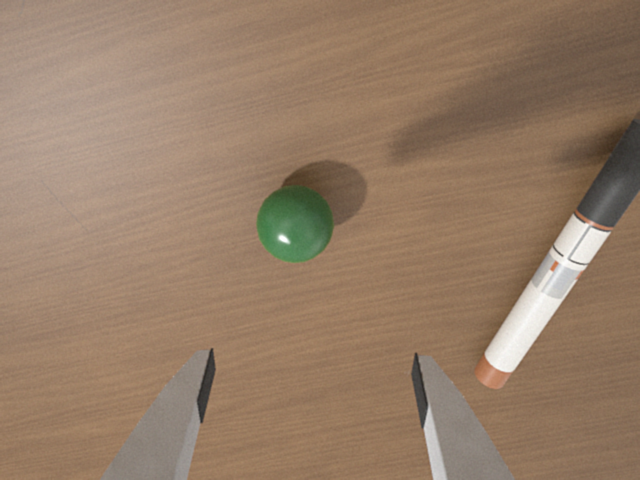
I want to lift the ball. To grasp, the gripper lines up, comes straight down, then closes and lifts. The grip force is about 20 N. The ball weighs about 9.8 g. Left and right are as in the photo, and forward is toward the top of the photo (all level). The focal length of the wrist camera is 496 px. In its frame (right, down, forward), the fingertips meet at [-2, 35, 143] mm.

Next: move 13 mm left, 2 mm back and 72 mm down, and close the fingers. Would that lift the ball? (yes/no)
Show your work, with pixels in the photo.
Open fingertips: [217, 233] and [355, 236]
Their height above the table: 16 mm
Way in: clear.
The fingers overlap it by 16 mm from their tips.
Width at the pads: 31 mm
Once gripped, the pads press on it about 10° from head-on.
Weight: about 9.8 g
Center of mass: [295, 224], 5 mm horizontally from the middle of where it's gripped
The pads can hold that.
Answer: yes
